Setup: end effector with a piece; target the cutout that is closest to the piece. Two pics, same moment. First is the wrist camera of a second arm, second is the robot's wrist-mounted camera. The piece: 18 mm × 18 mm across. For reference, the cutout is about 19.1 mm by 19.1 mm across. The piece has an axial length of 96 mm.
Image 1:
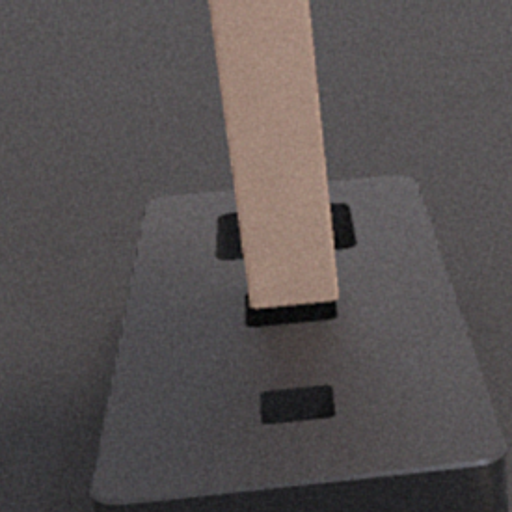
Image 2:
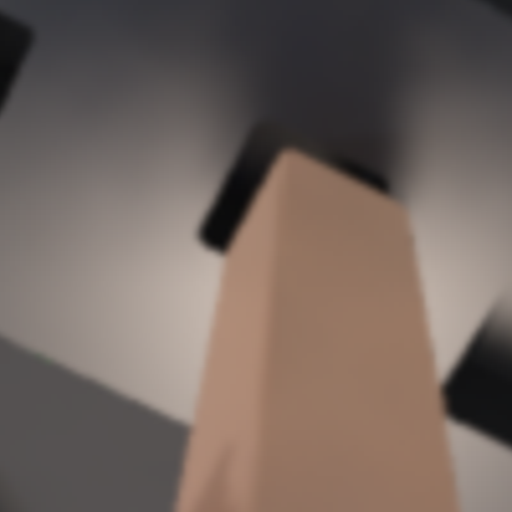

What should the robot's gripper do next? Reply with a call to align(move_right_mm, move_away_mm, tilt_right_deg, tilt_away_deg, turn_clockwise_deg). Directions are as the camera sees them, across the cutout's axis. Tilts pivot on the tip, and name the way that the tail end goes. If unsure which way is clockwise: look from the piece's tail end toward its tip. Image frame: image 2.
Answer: align(-3.1, -2.6, 0, 0, 0)
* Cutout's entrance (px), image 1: (290, 305)
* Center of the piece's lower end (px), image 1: (293, 287)
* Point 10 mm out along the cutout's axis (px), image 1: (284, 260)
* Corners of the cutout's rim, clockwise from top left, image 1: (244, 292), (333, 283), (338, 319), (244, 328)
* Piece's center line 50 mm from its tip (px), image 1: (264, 41)
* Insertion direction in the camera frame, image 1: [0.05, 0.85, 0.53]
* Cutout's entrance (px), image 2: (292, 212)
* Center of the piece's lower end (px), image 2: (316, 239)
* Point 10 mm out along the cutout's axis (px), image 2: (290, 240)
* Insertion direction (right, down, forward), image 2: [0.05, -0.44, 0.90]
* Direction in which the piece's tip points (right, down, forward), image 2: [0.05, -0.44, 0.90]
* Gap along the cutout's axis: 0.24 cm
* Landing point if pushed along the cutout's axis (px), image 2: (316, 232)
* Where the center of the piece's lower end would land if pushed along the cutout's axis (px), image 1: (294, 297)
